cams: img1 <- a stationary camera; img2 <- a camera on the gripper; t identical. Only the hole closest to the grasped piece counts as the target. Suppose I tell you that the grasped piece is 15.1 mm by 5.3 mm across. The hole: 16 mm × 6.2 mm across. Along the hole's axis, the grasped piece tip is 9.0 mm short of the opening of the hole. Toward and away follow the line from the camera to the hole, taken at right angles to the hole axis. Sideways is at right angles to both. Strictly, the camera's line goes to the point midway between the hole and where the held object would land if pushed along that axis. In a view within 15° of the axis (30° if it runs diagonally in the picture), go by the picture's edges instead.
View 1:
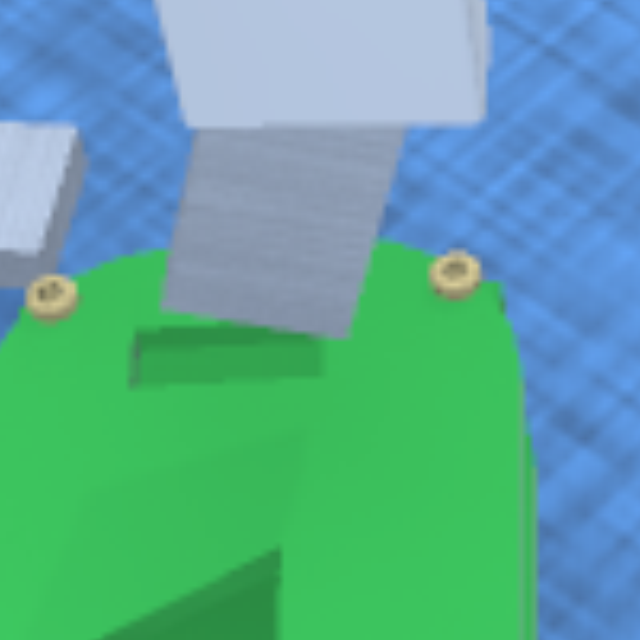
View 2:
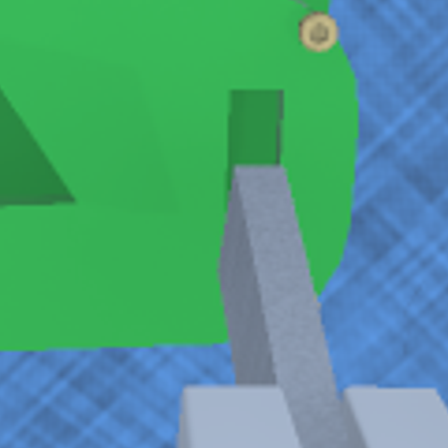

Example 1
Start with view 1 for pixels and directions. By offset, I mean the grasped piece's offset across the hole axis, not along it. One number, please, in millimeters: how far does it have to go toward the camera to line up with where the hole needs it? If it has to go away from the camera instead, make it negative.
-3 mm
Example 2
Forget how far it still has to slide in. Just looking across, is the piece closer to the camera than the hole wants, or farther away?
closer
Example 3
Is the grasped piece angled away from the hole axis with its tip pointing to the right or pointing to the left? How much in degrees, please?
17° left
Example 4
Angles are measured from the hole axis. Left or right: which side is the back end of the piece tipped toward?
Right
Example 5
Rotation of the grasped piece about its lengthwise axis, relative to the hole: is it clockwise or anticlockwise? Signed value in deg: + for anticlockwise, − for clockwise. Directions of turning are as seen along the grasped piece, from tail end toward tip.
-3
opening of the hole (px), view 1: [227, 353]
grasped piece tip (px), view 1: [257, 299]
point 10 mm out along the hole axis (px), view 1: [208, 276]
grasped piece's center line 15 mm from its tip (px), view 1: [286, 181]
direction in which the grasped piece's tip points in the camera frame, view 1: [-0.27, 0.60, 0.75]
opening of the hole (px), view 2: [254, 156]
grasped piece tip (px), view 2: [249, 219]
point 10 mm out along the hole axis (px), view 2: [270, 190]
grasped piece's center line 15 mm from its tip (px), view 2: [269, 318]
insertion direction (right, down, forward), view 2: [0.00, -0.56, 0.83]
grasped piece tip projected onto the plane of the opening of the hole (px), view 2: [236, 187]
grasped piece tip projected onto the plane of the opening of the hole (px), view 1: [272, 368]
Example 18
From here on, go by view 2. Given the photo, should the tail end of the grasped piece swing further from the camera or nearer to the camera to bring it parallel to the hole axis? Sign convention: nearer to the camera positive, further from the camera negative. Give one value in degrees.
15
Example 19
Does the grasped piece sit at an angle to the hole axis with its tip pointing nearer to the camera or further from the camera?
nearer
